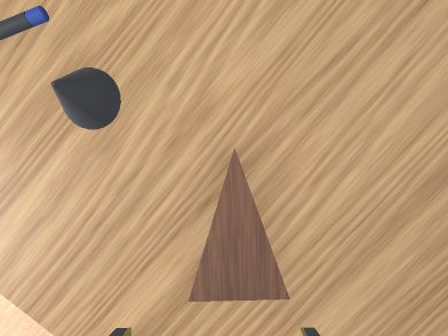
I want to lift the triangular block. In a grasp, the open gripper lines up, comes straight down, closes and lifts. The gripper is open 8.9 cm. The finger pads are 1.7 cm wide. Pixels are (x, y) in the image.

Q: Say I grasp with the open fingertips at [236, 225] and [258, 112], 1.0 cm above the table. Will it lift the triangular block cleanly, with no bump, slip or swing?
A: No
